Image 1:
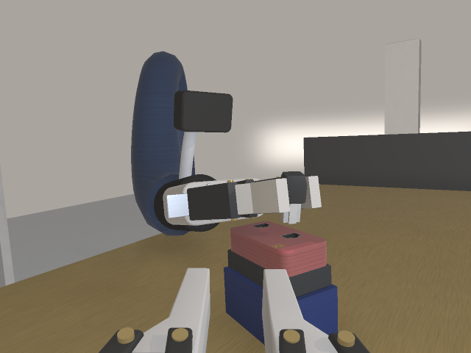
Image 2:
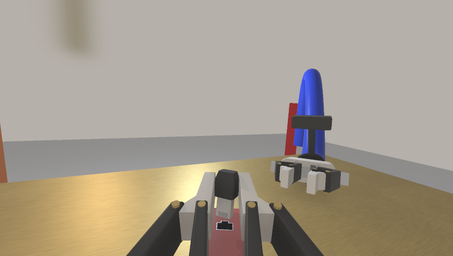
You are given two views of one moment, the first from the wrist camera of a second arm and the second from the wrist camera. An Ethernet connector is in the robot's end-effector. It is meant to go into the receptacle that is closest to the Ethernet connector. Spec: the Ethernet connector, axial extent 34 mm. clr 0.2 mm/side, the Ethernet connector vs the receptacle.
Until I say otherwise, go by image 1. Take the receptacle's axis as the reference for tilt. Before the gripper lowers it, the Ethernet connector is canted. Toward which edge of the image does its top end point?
Right
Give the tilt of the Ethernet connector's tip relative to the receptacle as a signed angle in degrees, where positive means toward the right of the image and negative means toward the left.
-5°
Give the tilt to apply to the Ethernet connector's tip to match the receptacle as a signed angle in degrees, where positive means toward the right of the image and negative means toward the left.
+5°
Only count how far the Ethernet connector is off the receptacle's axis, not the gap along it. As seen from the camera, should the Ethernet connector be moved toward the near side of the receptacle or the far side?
near
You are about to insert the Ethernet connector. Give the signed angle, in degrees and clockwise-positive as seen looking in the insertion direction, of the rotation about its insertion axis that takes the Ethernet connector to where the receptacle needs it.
-24°
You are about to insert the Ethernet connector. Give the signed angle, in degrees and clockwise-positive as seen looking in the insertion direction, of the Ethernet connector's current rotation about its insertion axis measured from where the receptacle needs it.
+24°
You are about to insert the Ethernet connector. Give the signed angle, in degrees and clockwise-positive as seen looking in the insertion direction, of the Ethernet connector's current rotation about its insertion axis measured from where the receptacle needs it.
+24°
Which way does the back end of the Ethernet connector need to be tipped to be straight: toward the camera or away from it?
The back end needs to be tipped away from the camera.
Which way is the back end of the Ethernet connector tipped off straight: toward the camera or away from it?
The back end is tipped toward the camera.
